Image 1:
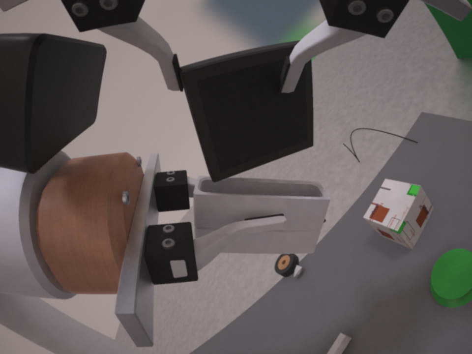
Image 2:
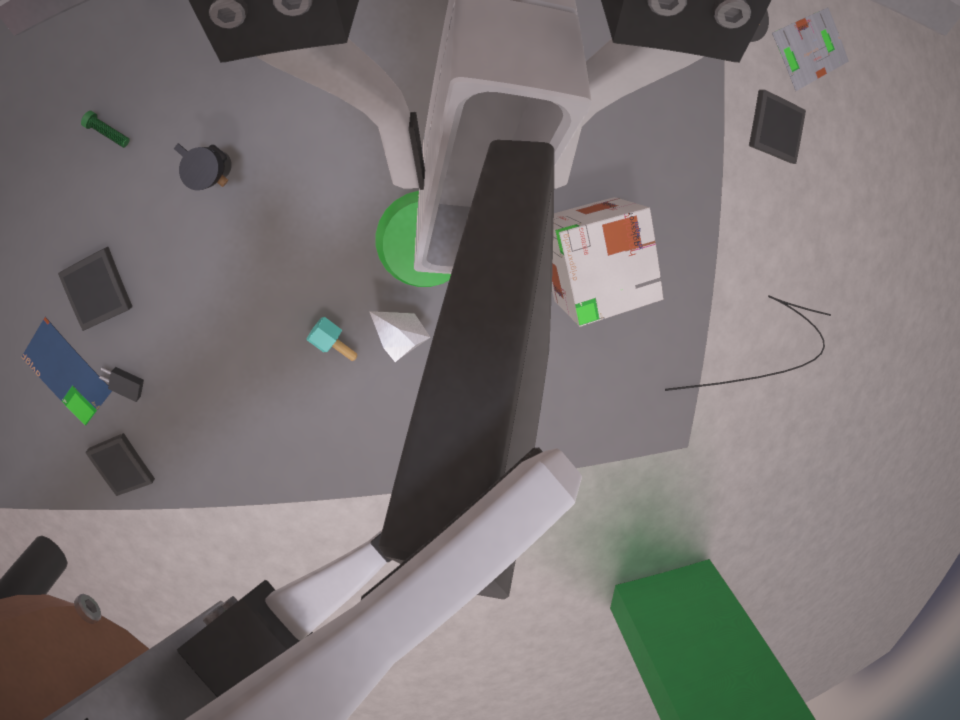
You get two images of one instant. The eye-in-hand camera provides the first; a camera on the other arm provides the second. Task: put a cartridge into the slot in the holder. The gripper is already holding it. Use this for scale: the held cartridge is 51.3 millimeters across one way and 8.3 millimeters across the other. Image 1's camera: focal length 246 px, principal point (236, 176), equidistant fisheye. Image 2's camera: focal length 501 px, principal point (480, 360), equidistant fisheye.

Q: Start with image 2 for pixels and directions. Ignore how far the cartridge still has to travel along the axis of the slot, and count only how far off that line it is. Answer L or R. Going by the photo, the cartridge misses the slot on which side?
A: R
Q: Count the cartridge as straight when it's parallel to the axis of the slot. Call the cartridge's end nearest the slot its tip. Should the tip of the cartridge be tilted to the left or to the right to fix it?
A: The tip should be tilted to the left.
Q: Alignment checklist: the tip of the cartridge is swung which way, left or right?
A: right
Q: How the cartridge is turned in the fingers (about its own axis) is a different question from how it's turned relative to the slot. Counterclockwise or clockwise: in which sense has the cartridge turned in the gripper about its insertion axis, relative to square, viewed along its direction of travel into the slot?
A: Counterclockwise
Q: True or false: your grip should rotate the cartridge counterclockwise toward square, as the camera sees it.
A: False
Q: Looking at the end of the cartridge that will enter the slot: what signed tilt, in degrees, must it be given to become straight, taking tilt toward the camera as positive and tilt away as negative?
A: 17°
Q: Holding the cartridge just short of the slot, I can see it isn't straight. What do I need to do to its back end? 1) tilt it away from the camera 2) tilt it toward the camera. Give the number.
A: 1
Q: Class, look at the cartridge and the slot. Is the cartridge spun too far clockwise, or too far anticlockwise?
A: anticlockwise
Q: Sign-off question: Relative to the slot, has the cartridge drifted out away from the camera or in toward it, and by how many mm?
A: Out away from the camera, 2.0 mm
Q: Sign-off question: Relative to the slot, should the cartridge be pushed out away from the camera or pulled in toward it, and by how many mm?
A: In toward the camera, 2.0 mm
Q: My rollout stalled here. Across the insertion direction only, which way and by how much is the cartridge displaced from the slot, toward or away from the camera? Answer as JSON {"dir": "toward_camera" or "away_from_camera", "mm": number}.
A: {"dir": "away_from_camera", "mm": 2.0}
